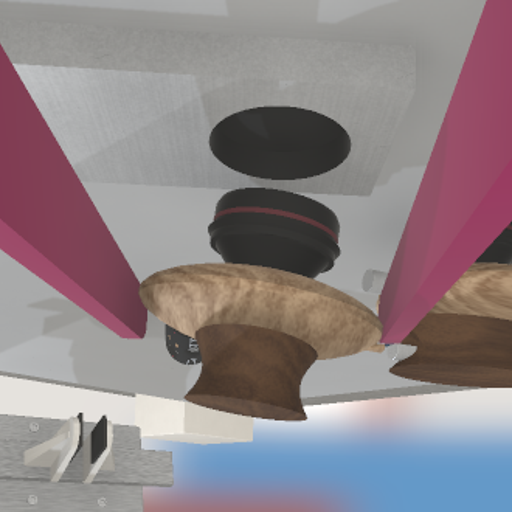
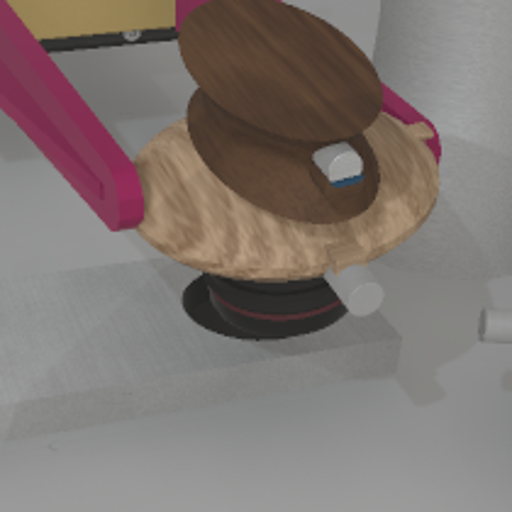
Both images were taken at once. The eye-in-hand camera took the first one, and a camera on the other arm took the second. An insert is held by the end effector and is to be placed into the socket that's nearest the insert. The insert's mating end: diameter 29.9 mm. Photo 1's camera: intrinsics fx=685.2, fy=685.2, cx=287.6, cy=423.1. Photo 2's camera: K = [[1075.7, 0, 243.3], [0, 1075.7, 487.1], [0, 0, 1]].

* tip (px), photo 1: (279, 213)
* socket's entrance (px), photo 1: (280, 146)
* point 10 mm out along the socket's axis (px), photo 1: (279, 189)
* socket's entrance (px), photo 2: (254, 301)
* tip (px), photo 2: (284, 292)
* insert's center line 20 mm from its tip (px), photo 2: (281, 204)
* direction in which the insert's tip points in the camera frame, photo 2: [0.06, 0.68, 0.73]
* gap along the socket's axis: 9.5 mm
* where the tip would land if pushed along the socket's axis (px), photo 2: (281, 332)
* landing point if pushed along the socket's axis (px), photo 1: (280, 175)
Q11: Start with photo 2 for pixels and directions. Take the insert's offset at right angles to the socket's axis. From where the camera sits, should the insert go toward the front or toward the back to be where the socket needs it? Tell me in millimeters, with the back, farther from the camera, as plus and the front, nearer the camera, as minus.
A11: +11.9 mm
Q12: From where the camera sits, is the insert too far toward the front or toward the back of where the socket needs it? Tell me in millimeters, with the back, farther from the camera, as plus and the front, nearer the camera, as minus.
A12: -11.9 mm
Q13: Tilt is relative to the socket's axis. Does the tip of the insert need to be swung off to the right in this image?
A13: No.
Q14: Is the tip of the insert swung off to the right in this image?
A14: Yes.
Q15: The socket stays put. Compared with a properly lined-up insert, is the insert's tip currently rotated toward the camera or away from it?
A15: The tip is rotated 7° away from the camera.
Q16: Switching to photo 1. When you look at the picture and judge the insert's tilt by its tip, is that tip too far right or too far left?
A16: The tip is too far right.
